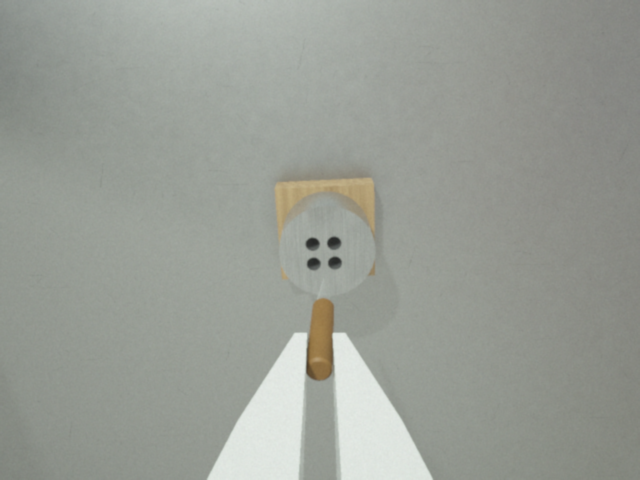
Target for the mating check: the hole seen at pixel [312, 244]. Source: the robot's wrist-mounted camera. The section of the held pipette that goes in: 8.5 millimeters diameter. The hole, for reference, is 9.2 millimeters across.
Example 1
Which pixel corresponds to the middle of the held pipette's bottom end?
(325,277)
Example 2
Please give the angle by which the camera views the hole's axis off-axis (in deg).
21
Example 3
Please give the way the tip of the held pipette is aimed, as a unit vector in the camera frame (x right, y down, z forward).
[0.04, -0.34, 0.94]
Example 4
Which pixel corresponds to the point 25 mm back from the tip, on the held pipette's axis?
(324,298)
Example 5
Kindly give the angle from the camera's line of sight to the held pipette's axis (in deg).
24
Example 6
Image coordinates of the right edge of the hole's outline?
(319,244)
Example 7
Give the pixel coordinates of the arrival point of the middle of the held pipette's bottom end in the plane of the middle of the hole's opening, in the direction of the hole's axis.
(324,249)
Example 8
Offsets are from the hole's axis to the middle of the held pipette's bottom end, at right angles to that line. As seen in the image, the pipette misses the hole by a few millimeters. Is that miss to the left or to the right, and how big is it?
To the right, 8 mm
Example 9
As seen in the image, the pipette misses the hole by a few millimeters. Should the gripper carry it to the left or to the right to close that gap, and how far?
To the left, 8 mm
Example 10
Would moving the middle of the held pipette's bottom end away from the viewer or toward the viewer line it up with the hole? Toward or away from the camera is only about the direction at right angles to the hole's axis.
toward
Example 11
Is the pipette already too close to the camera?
No
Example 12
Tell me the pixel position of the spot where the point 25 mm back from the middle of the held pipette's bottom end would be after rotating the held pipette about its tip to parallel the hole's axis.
(326,298)
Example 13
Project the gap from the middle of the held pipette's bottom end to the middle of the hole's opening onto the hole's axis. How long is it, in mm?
43 mm
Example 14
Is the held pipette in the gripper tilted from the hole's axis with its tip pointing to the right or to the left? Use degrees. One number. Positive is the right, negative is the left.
2
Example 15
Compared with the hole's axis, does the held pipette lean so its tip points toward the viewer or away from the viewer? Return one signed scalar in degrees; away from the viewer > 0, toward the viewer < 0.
0
